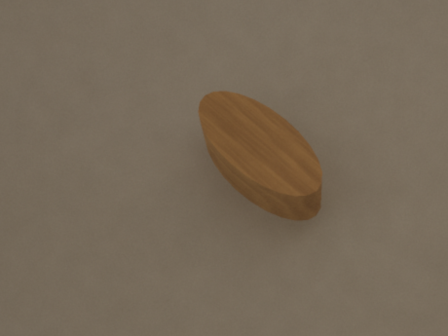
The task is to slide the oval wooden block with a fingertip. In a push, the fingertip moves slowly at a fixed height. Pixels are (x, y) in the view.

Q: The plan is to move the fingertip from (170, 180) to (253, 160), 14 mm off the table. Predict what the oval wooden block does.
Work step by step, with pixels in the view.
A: In the view, it goes mostly right.
The center of mass is at (260, 154).
The push's line passes through the center of mass.
Pushing right, through the center of mass, slides it with almost no turn.
Answer: It slides along with almost no turn.
